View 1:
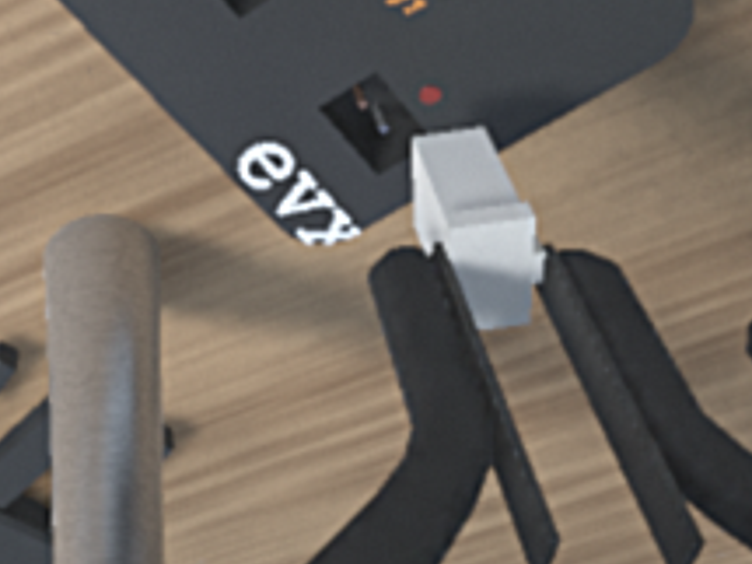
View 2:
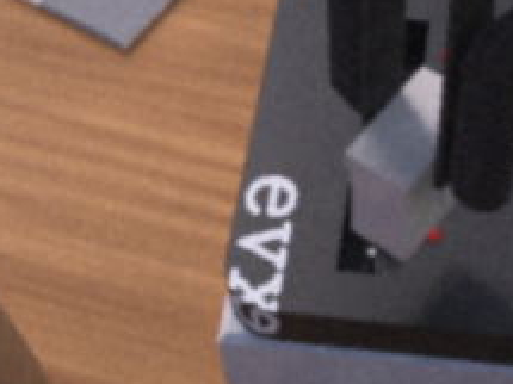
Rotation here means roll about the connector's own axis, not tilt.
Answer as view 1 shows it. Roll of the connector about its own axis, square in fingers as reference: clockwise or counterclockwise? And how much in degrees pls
counterclockwise, 11.8°
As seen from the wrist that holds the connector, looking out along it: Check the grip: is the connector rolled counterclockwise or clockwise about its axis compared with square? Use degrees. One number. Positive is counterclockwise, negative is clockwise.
11.8
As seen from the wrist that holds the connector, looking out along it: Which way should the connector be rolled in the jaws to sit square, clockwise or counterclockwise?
clockwise
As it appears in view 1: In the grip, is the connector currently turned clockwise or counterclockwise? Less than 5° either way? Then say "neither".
counterclockwise
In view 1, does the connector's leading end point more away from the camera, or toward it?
away
